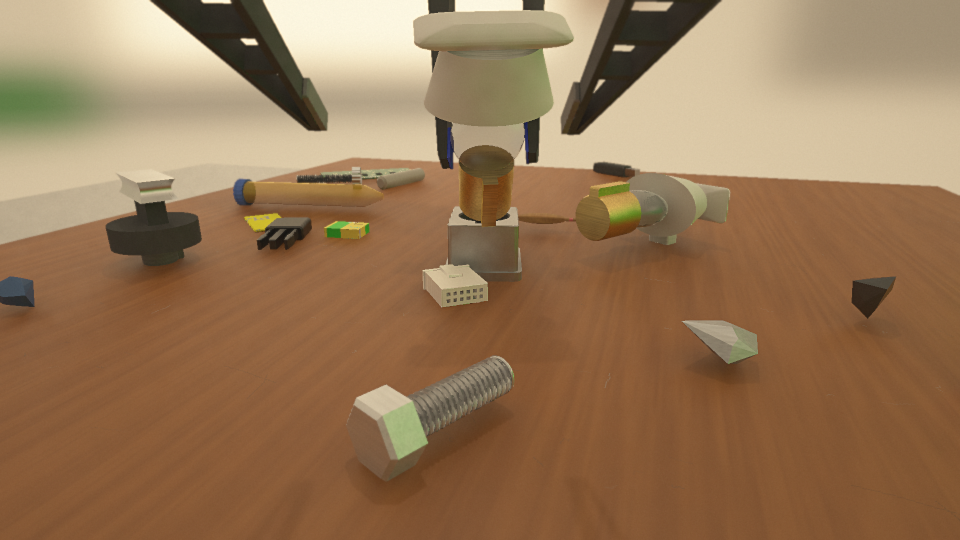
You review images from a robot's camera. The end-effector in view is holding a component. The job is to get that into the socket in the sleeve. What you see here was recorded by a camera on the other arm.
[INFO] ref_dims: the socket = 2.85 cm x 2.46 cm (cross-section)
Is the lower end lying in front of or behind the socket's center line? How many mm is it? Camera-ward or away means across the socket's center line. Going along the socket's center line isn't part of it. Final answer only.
In front, 17.7 mm
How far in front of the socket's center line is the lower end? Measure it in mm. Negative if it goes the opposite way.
17.7
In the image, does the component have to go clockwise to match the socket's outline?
Yes.
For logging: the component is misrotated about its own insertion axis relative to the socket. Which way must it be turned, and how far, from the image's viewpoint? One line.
clockwise 9 degrees
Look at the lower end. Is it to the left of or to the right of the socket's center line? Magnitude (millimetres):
Right, 0.1 mm
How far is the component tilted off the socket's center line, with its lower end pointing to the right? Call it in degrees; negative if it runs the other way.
-2
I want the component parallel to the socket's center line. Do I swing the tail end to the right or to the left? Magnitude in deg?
Left, 2°
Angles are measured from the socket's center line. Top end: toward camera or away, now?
toward
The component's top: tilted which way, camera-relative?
Toward the camera.
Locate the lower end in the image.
[484, 204]
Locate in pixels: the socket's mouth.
[484, 215]
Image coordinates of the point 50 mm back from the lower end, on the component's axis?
[488, 109]
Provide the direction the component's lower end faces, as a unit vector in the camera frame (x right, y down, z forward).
[-0.02, 0.67, 0.74]
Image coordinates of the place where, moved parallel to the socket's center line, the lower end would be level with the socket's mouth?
[484, 224]
